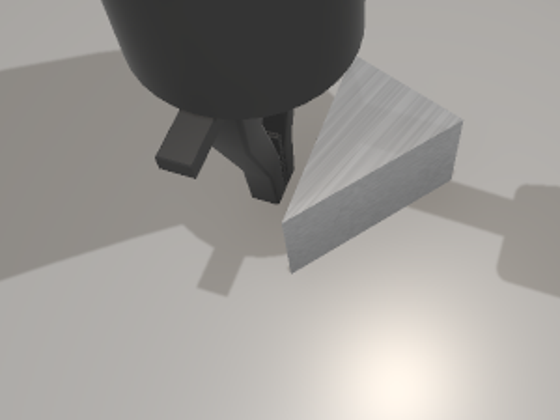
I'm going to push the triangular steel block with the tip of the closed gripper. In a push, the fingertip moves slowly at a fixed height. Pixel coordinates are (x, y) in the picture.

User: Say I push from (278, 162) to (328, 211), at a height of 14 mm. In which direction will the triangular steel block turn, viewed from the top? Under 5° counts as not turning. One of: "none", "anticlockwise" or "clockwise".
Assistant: anticlockwise
